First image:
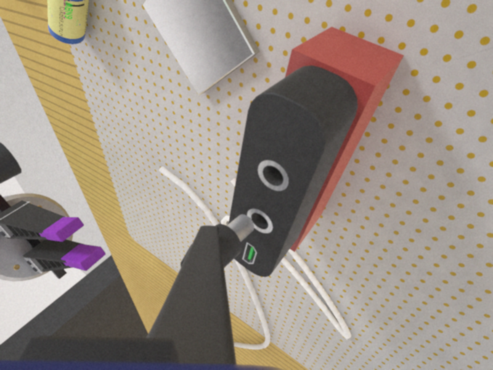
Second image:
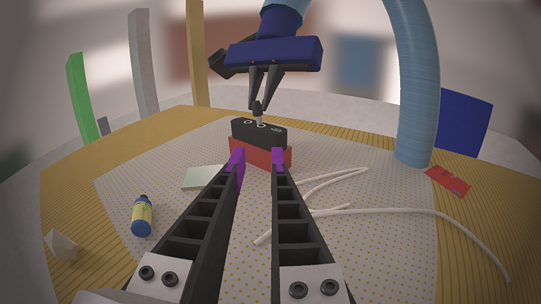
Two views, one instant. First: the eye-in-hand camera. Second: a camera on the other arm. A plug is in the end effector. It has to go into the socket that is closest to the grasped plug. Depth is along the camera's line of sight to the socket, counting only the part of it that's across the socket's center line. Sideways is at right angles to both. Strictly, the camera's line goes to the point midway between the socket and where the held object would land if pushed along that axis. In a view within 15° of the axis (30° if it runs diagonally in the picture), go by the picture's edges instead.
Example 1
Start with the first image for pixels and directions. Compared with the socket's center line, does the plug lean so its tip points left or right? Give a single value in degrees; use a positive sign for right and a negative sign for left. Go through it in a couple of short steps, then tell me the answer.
Tip at (247, 221)
10 mm back along its center line: (233, 234)
If it were straight, that would be at (233, 237)
The difference has a component of 1.9 px left
At about 2.49 px/mm, that's 1.9 / 2.49 = 0.8 mm
Its tail end leans asin(0.8 / 10) = 5° that way, so its tip points right
Answer: 5
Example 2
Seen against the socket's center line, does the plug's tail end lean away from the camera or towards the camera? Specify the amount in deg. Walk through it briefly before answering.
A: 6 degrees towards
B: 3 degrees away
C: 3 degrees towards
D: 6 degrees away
Tip at (247, 221)
10 mm back along its center line: (233, 234)
If it were straight, that would be at (233, 237)
The difference has a component of 1.4 px towards the camera
At about 1.25 px/mm, that's 1.4 / 1.25 = 1.1 mm
Its tail end leans asin(1.1 / 10) = 6° that way, so its tip points away from the camera
Answer: A
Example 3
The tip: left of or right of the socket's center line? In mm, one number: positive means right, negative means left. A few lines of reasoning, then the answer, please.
Tip at (247, 221), socket at (259, 221)
Gap along the axis ≈ 3.2 mm
Pushed straight in, it lands at (251, 217)
Its miss has a component of 8.4 px left
Scale that way ≈ 2.35 px/mm
Offset = 8.4 / 2.35 = 3.6 mm
Answer: -3.6
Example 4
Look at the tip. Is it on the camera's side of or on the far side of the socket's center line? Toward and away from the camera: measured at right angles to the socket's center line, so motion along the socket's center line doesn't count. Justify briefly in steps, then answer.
The first image: tip at (247, 221), socket at (259, 221)
The second image: tip at (259, 124), socket at (261, 125)
Let g be the gap along the axis, d the offset away from the first image's camera, and s the offset to the right in the first image
s ≈ -3.6 mm
In the first image it looks 3.7 mm out along the axis: 0.82 g + 0.57 d + 0.01 s = 3.7
In the second image it looks 1.8 mm out along the axis: 0.94 g - 0.3 d + 0.18 s = 1.8
Solving: g = 3.2 mm, d = 1.9 mm
Answer: Far side
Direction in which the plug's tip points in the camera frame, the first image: [0.58, -0.42, 0.69]
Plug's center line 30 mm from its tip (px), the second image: (256, 104)
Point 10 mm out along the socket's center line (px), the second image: (261, 119)
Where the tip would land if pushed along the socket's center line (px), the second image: (259, 126)
